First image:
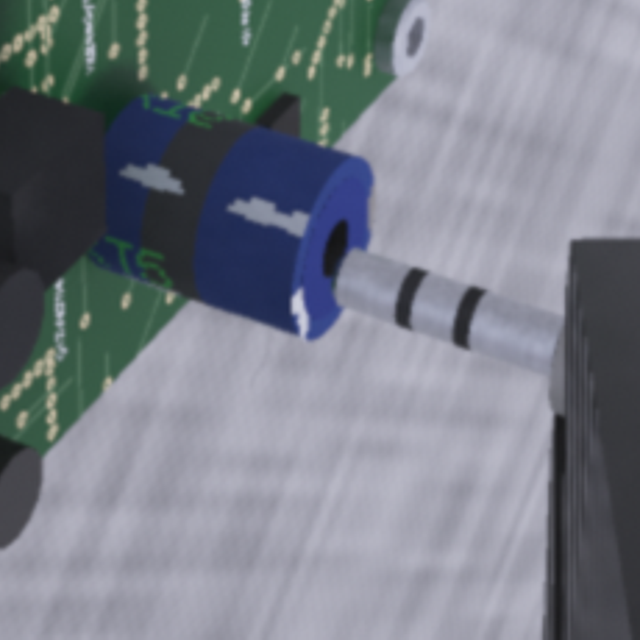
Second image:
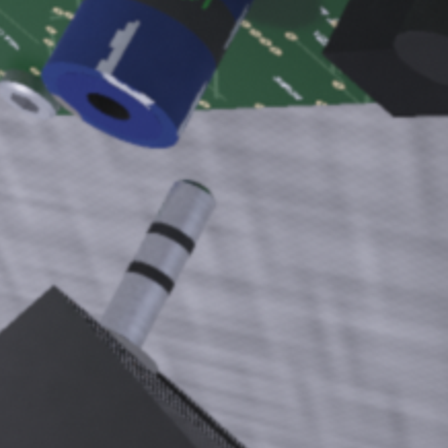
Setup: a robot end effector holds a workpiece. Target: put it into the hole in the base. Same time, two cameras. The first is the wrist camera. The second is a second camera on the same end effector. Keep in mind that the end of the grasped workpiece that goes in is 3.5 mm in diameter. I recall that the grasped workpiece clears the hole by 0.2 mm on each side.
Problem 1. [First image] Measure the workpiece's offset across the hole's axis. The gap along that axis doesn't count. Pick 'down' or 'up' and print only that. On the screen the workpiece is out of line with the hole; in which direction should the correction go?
up
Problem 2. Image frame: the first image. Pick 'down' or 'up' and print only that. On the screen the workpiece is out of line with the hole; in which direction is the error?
down
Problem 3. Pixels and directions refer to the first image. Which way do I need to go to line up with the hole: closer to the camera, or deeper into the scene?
Deeper into the scene.
